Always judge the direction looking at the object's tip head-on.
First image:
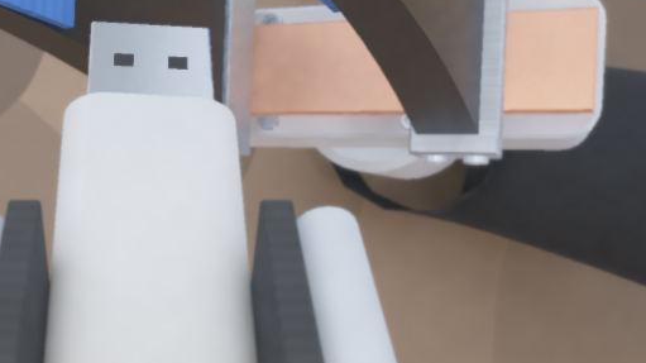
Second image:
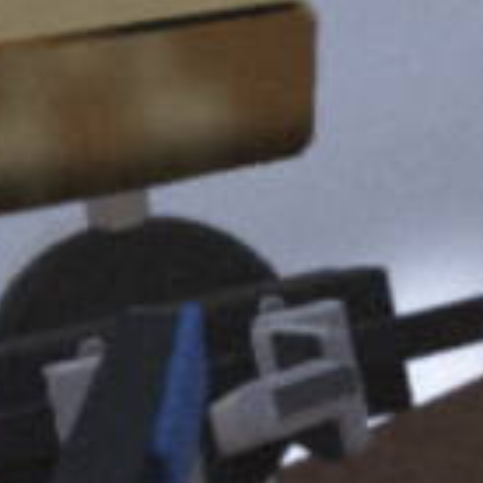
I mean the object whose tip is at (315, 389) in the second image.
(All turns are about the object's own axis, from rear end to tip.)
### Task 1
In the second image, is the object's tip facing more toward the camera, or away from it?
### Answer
Toward
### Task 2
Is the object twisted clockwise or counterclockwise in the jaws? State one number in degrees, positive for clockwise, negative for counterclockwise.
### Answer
-4
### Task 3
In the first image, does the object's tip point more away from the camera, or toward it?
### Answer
Away
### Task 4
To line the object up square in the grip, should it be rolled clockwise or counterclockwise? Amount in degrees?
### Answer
4 degrees clockwise
